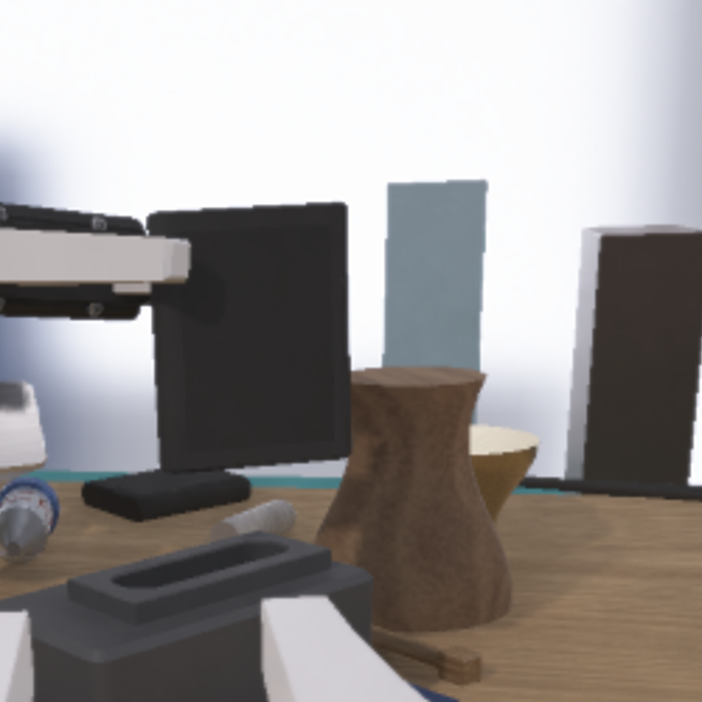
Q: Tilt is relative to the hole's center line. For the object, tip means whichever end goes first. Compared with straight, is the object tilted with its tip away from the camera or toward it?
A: It's tilted with its tip toward the camera.

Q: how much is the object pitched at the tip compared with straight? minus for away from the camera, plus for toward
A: +3°

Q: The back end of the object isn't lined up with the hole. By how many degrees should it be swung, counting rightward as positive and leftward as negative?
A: +2°

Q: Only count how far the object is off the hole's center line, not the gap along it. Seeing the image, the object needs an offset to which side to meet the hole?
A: The left

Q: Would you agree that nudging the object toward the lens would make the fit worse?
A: No

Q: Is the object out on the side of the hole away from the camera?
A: Yes

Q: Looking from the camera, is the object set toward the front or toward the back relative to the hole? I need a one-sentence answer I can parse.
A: It is set toward the back.
